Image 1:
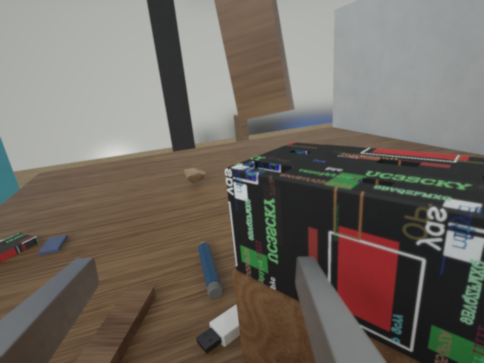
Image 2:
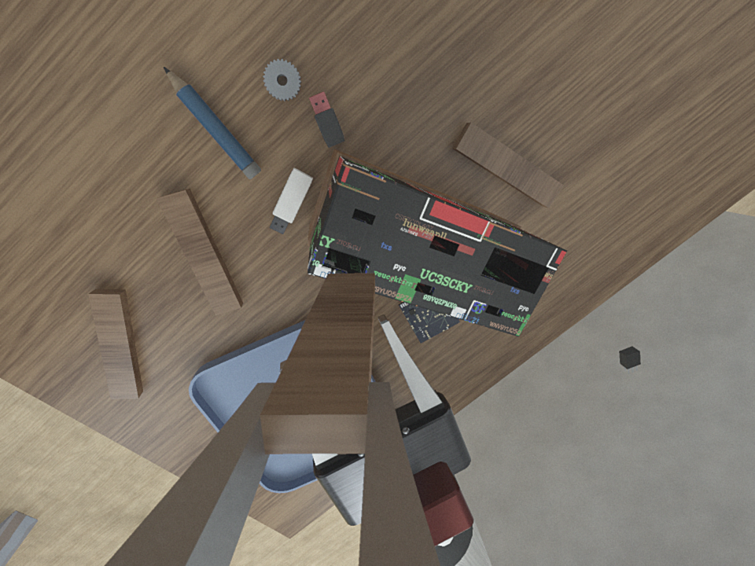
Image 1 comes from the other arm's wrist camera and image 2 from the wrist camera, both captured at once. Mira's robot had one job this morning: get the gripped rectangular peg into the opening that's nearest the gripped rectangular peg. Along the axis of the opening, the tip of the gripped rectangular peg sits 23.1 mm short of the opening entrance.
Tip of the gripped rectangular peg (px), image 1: (267, 115)
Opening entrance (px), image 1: (269, 165)
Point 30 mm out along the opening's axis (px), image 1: (265, 98)
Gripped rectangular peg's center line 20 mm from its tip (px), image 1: (257, 66)
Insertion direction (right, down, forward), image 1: [0.09, 0.94, 0.33]
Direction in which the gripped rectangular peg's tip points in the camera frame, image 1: [0.21, 0.96, 0.21]
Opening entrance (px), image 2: (346, 264)
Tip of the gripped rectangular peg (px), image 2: (351, 283)
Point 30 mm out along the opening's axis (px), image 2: (350, 285)
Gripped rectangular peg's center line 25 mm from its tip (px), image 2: (347, 302)
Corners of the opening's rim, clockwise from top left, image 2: (329, 248), (369, 261), (362, 279), (322, 266)
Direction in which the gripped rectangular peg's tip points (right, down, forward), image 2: [-0.01, -0.32, 0.95]
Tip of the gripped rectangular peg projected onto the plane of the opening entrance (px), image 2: (348, 267)
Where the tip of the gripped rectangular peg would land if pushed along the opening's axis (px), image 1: (270, 166)
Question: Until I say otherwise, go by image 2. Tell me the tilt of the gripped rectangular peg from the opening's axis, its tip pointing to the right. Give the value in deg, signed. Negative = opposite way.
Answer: 8
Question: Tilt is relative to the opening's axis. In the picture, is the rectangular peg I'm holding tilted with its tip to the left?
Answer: No
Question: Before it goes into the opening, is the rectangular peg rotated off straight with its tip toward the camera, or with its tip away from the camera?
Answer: It's rotated with its tip away from the camera.
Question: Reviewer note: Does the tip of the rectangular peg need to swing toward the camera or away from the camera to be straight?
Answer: The tip needs to swing 5° toward the camera.
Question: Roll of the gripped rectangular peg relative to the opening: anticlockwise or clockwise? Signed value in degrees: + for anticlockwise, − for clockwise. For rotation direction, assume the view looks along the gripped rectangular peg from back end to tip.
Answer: 21
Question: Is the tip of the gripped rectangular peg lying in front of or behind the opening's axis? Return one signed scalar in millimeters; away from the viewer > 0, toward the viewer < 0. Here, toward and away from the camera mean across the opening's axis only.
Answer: 2
